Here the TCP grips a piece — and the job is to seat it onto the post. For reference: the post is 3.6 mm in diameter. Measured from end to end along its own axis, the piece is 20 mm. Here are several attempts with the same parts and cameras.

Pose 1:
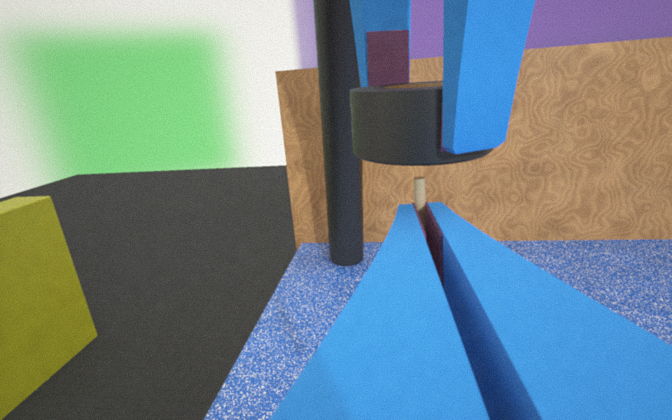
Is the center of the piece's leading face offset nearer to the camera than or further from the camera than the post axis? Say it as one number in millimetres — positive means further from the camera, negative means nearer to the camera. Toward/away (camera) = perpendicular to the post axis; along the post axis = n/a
+4.2
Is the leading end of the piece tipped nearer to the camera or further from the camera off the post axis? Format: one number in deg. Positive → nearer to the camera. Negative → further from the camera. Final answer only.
-1
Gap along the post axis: 8.5 mm

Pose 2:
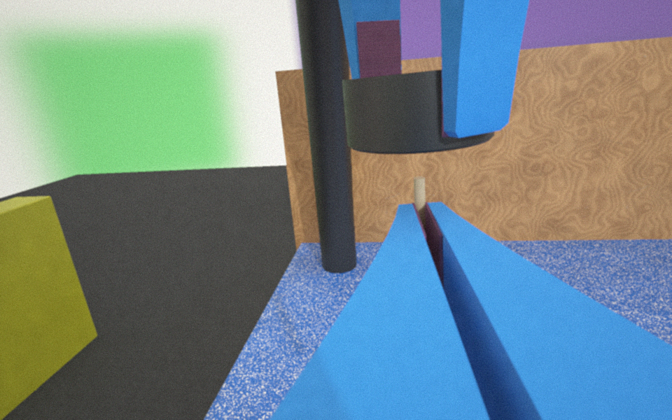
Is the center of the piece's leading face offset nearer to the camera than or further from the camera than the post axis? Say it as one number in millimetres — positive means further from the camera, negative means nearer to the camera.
0.0
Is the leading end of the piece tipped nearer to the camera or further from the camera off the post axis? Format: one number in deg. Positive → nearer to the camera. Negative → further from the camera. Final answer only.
0
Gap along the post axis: 12.4 mm

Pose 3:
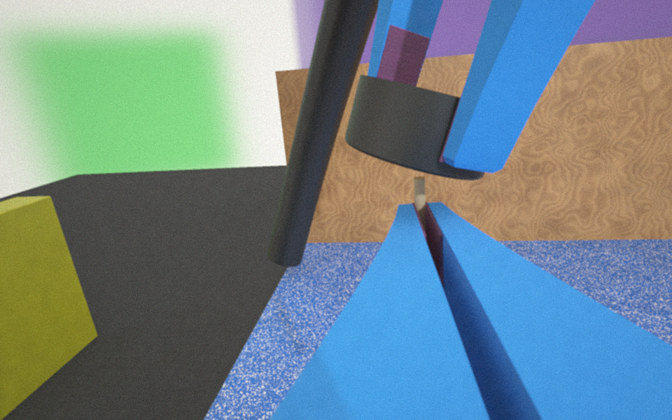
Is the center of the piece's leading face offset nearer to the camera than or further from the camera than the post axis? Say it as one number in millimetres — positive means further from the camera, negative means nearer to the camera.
-1.4
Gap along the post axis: 7.2 mm

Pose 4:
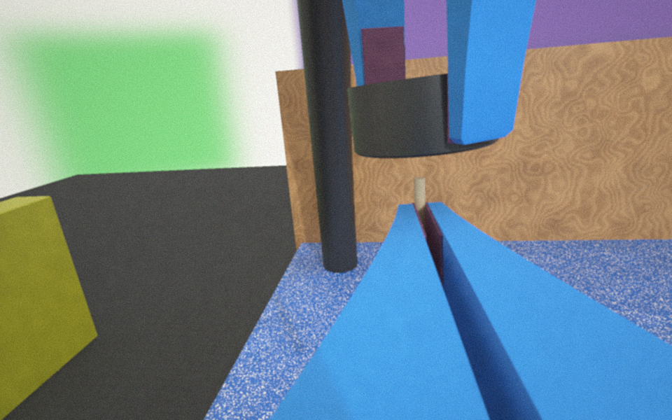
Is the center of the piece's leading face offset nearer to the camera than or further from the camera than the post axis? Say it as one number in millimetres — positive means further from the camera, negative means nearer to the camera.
+1.1
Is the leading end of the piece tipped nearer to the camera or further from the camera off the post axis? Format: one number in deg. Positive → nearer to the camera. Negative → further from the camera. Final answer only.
+2
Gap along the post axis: 10.4 mm
